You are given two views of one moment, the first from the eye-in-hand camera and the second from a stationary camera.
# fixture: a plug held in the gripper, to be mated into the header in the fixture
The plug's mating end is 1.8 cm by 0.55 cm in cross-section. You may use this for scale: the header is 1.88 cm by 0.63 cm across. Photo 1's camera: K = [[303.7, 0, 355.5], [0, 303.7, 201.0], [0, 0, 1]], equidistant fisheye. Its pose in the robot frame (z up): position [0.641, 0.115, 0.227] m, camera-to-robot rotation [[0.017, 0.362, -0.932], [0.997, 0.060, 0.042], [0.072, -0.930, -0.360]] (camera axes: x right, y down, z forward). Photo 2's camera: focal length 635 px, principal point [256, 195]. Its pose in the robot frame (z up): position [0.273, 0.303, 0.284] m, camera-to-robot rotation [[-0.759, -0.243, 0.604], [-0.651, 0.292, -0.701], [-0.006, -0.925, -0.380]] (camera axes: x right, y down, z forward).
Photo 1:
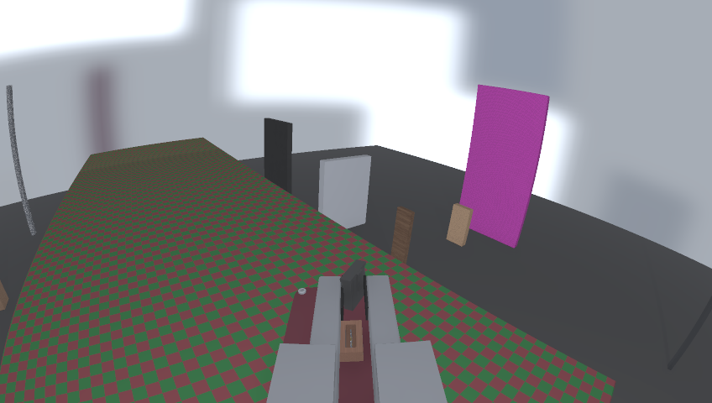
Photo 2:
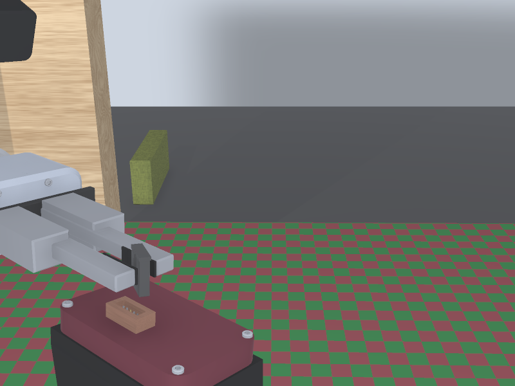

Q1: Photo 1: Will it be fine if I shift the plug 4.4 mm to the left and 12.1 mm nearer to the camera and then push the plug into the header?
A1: No. Roll the plug 27 degrees anticlockwise, as seen from its tail end. Then make that move, and slide it straight in.
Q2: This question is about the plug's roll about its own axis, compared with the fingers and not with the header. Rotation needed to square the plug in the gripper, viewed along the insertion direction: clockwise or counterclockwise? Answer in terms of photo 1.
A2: Counterclockwise
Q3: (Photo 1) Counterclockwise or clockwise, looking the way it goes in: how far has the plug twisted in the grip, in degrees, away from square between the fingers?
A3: clockwise, 27 degrees
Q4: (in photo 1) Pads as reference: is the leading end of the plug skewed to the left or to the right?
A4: Right
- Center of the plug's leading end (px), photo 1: [355, 300]
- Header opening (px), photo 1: [350, 335]
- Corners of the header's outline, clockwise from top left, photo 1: [345, 324], [355, 324], [356, 347], [345, 347]
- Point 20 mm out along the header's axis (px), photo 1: [348, 310]
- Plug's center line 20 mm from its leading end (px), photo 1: [353, 272]
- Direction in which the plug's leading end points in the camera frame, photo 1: [0.05, 0.92, 0.38]
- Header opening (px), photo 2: [130, 307]
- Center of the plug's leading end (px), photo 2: [140, 289]
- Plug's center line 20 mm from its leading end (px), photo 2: [140, 253]
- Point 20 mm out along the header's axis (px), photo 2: [131, 273]
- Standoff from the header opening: 16.4 mm
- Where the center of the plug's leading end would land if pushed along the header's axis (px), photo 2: [139, 317]
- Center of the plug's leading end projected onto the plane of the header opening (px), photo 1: [356, 320]
